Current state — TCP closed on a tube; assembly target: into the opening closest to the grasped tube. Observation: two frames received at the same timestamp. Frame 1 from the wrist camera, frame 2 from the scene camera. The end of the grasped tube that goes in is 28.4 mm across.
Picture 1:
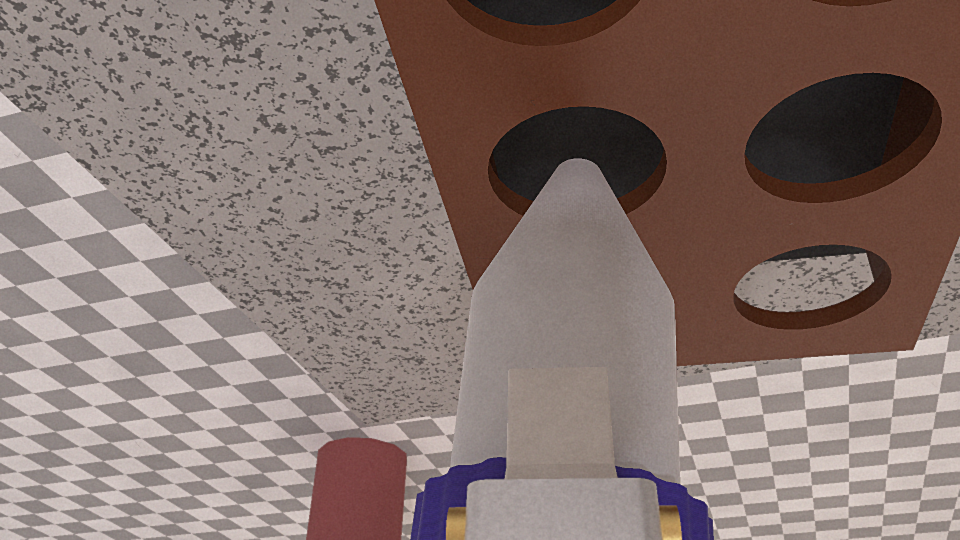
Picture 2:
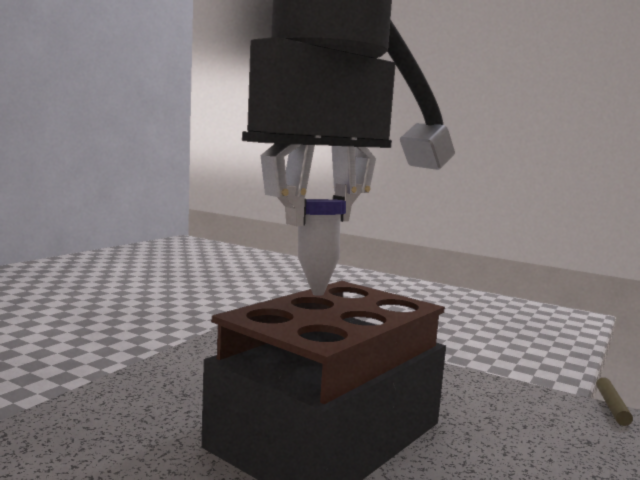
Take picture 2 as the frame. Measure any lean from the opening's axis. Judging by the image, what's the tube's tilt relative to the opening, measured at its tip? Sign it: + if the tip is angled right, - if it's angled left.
2.8°
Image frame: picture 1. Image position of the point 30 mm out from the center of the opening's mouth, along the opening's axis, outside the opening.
[584, 325]
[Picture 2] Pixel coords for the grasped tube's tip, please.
[318, 294]
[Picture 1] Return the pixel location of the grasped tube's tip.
[578, 173]
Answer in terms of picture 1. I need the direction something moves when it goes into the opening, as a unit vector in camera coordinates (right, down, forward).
[0.02, -0.81, 0.58]
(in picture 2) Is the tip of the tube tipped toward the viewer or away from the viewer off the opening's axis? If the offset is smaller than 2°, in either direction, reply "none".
toward
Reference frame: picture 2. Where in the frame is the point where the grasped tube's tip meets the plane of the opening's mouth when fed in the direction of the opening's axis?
[317, 301]
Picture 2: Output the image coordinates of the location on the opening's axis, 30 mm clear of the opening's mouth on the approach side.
[315, 259]
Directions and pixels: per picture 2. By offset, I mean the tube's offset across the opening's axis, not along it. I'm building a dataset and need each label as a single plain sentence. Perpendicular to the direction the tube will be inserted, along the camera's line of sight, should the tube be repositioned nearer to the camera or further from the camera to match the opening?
It should be repositioned nearer to the camera.
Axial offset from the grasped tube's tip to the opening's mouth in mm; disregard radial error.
5 mm
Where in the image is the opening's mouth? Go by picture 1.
[576, 171]
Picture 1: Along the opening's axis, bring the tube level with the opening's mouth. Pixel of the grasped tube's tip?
[576, 149]
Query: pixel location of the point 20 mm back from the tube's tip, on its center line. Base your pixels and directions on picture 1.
[573, 277]
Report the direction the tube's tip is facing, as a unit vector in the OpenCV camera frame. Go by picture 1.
[0.10, -0.81, 0.58]
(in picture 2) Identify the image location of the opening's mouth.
[312, 302]
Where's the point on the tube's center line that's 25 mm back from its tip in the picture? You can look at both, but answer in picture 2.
[318, 258]
